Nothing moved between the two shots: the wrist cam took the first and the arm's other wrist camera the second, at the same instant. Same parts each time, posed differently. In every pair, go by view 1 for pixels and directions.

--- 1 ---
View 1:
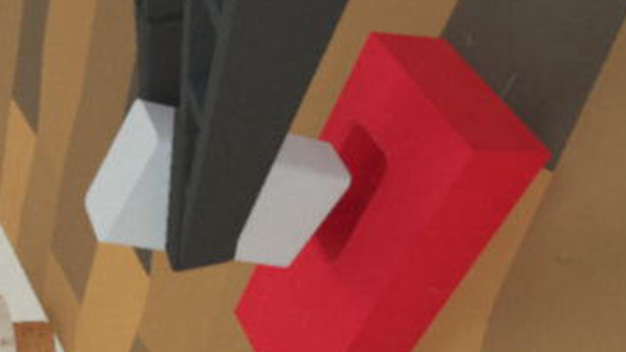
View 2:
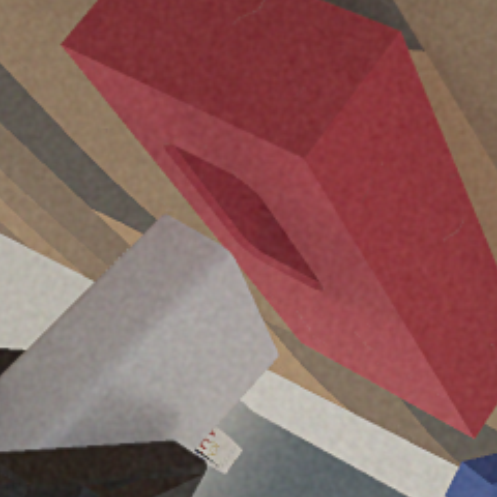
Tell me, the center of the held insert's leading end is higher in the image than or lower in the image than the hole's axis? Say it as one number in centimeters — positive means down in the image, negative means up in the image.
0.27

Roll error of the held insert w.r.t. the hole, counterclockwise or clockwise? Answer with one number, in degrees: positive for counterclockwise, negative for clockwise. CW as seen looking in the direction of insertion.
-2

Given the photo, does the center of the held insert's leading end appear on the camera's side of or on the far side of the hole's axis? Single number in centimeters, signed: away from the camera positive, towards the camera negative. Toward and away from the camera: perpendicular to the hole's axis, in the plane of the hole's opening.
-0.11

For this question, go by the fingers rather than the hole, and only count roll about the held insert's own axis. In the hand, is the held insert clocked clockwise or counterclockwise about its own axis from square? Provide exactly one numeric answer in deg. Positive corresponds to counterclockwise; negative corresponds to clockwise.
11

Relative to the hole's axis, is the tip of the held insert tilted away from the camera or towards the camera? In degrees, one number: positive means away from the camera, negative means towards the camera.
6
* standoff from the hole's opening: 1.00 cm

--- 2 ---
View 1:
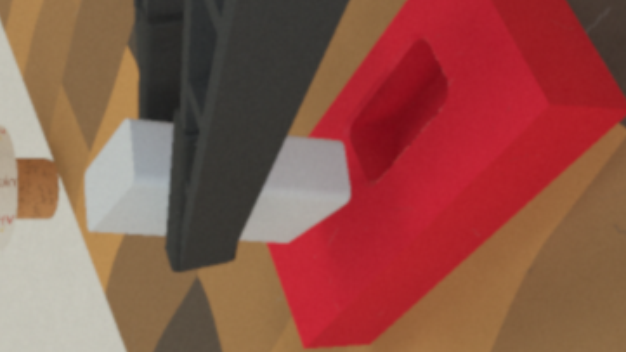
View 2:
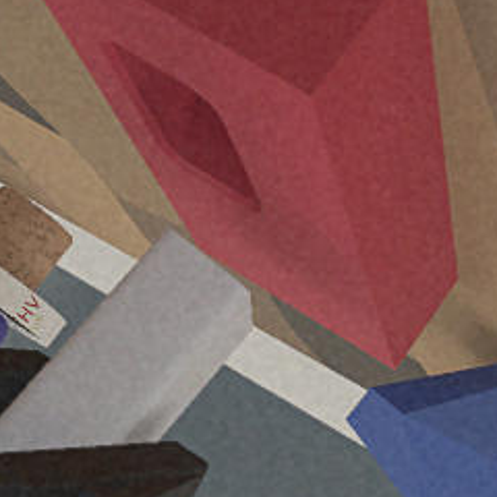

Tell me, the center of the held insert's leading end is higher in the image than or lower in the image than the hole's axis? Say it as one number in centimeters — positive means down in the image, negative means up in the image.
1.67

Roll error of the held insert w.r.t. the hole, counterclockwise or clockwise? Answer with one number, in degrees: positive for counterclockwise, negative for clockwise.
-14

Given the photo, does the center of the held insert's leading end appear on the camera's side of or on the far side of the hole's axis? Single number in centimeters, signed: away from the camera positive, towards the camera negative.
1.05

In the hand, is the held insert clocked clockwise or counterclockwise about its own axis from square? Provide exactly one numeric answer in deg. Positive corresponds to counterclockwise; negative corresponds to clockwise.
-14

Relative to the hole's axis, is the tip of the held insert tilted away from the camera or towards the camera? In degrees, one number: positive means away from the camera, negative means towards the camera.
-2
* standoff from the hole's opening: 1.04 cm

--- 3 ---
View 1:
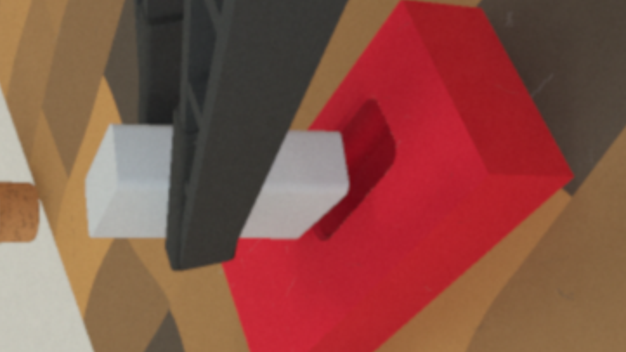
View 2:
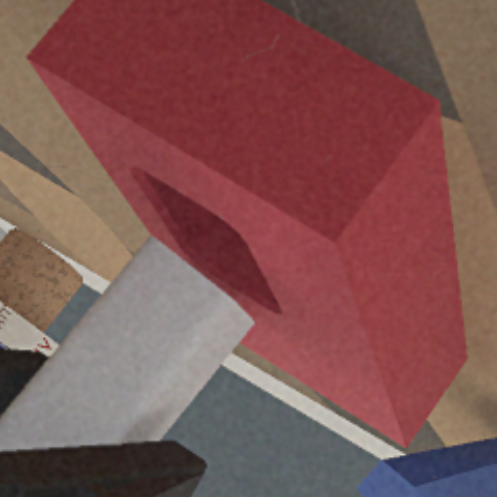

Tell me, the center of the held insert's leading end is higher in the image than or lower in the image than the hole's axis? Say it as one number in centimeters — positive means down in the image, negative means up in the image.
0.36

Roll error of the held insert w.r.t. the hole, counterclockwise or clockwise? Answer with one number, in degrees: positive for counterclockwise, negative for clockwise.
-13

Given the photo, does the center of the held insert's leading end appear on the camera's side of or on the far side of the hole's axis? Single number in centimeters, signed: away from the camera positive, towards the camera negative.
0.49

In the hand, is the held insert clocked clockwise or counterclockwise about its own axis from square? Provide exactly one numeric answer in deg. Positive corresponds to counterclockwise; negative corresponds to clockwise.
-13

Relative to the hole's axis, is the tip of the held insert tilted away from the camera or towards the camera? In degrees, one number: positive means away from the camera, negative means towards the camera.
-9
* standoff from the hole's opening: 0.31 cm

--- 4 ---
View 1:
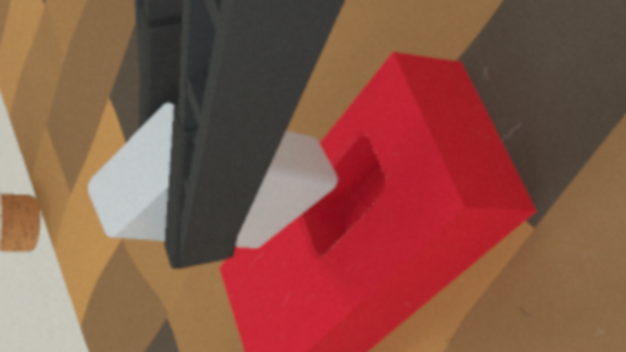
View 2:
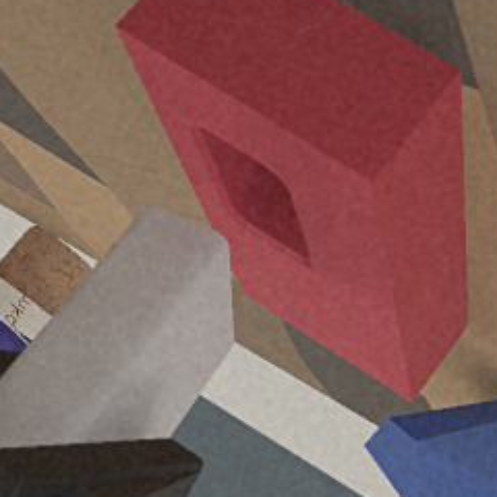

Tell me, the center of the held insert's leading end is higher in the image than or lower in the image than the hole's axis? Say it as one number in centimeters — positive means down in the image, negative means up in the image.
-0.01

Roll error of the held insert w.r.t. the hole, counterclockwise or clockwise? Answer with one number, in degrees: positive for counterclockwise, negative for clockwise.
0

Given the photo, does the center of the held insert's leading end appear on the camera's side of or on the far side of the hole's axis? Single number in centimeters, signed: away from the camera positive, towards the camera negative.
-0.08

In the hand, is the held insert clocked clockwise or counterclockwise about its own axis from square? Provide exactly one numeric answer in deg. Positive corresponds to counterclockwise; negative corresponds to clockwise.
1

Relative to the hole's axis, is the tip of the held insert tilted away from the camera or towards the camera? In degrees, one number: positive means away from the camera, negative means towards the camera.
20
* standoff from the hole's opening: 1.56 cm

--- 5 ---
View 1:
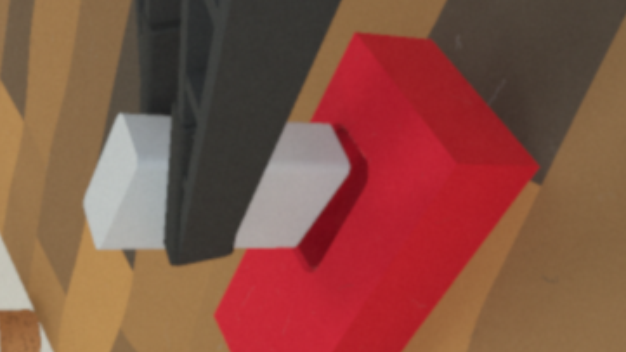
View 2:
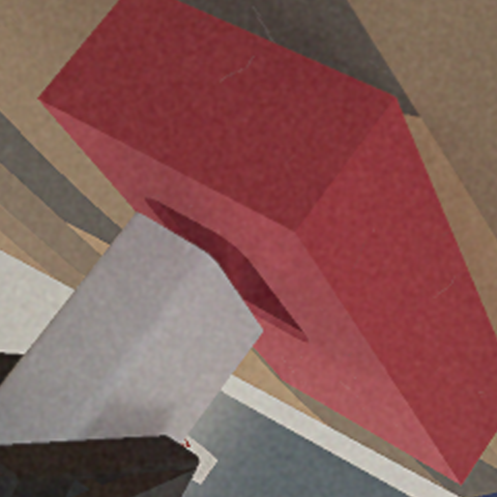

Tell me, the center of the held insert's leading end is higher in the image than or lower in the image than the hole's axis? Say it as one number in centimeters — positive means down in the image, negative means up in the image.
-0.26

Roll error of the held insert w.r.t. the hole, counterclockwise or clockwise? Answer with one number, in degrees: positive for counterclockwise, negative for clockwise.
-8

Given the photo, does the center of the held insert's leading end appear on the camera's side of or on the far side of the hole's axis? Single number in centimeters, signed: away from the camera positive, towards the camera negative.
0.17

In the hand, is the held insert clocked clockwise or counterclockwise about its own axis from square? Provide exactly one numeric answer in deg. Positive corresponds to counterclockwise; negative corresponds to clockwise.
4

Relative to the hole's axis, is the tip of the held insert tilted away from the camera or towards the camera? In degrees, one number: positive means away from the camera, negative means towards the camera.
0
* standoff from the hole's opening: 0.23 cm
